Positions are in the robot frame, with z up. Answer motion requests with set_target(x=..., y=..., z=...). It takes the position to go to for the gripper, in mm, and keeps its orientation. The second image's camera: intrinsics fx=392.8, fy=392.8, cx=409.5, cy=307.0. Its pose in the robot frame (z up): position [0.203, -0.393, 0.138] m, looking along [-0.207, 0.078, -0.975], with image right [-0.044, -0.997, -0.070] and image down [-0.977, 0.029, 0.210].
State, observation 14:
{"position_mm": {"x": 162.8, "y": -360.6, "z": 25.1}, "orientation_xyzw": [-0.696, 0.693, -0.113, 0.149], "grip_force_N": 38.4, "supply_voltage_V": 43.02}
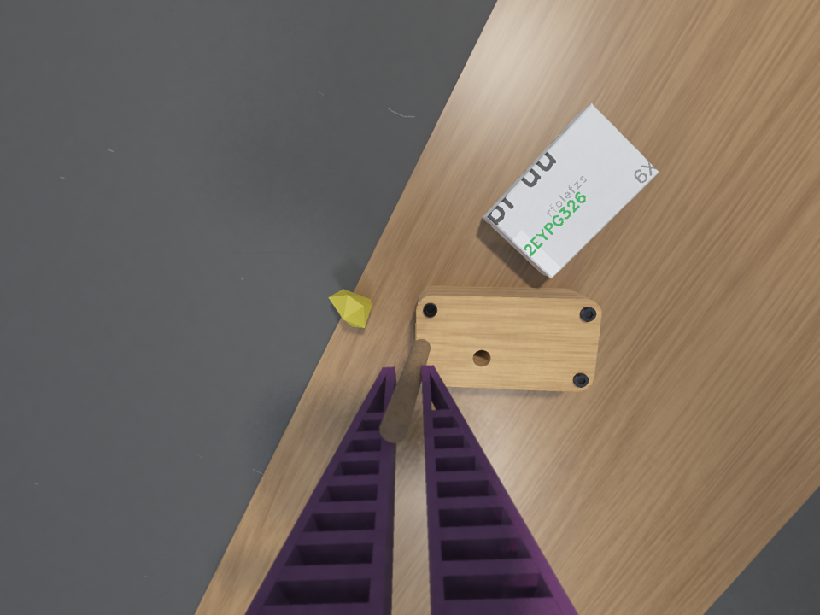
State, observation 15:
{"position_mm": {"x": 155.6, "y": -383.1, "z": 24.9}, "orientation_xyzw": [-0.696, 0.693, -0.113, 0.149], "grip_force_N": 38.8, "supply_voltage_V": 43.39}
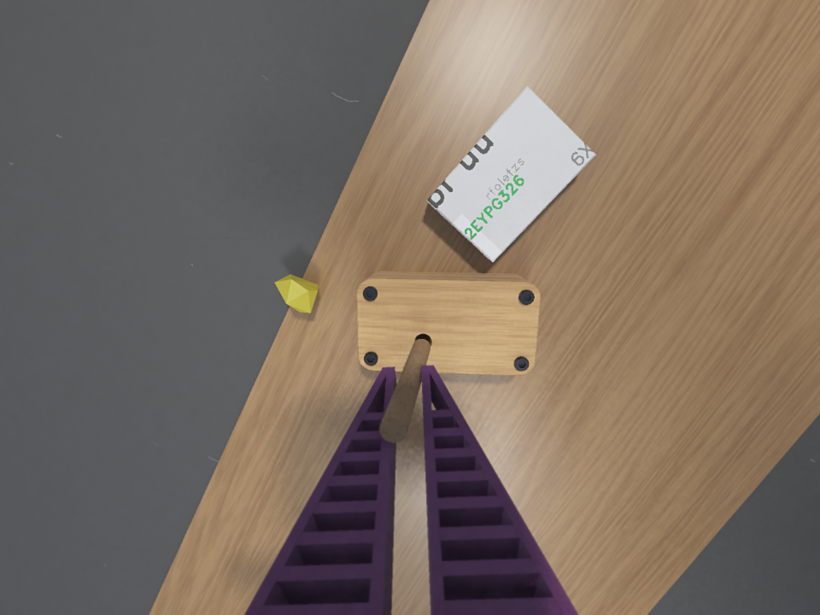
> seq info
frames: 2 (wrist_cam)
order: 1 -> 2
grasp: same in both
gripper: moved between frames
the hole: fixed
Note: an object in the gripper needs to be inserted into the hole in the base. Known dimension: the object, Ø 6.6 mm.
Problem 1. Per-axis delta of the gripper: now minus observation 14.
{"x": -7.2, "y": -22.5, "z": -0.2}
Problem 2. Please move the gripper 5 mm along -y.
set_target(x=155.6, y=-388.1, z=24.9)
